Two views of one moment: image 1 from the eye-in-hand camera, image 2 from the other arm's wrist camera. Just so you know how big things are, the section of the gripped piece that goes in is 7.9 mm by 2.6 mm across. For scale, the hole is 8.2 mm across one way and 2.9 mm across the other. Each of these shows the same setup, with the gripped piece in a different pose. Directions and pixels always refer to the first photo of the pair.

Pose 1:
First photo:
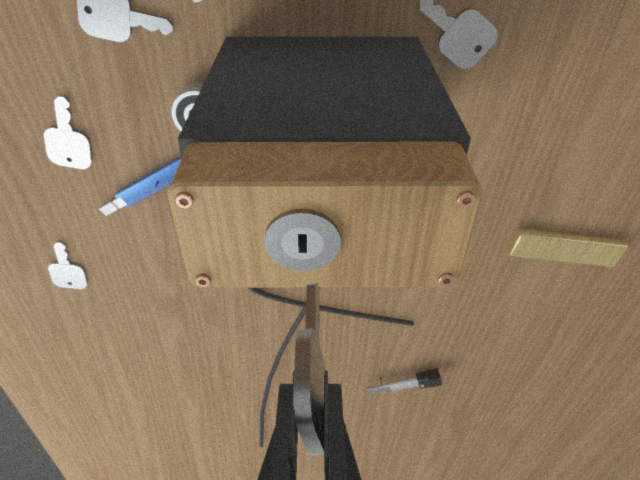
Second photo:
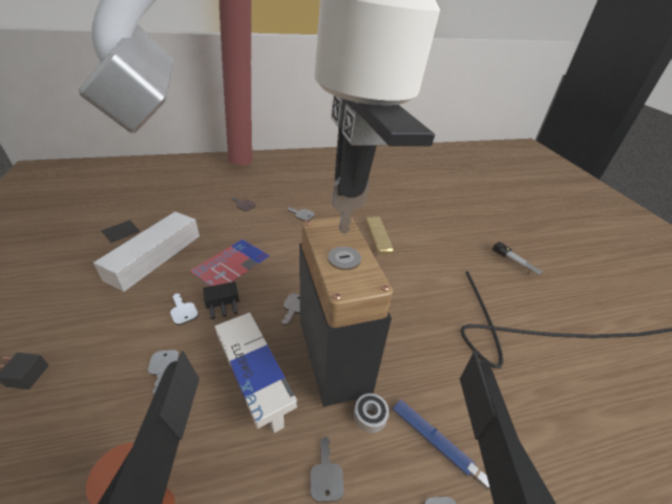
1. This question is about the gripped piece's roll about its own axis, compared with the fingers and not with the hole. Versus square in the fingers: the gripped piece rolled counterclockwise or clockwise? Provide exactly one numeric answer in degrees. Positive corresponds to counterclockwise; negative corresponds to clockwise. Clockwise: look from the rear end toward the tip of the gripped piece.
9.8

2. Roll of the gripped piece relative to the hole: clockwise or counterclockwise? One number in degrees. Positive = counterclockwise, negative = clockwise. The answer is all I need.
9.8
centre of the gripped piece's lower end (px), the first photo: (313, 285)
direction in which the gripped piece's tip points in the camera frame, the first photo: [0.00, -0.70, 0.72]
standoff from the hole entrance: 19.9 mm

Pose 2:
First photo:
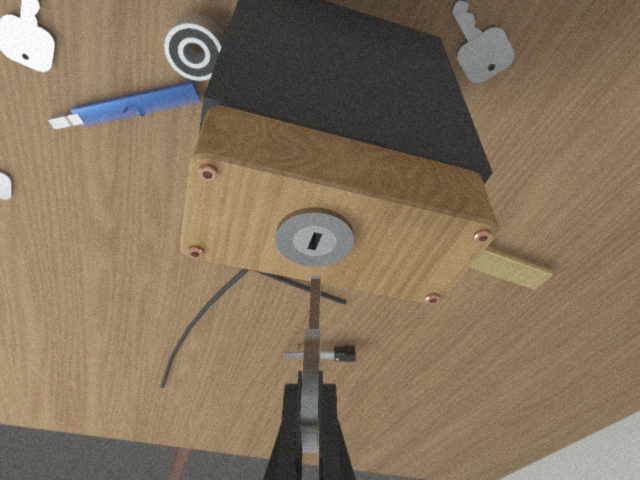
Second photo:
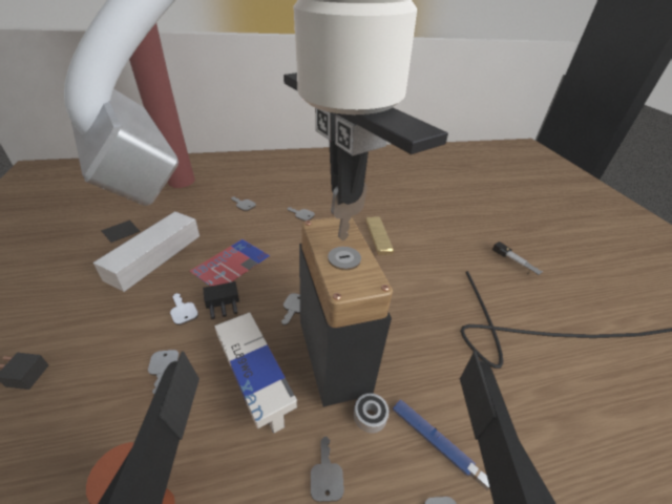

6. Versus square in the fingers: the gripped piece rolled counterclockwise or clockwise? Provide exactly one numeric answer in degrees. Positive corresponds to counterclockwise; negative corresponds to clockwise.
0.1

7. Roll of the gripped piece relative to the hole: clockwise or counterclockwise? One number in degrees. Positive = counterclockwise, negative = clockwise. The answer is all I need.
16.6
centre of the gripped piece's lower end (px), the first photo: (316, 278)
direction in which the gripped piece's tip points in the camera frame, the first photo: [0.03, -0.76, 0.64]
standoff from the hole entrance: 17.0 mm
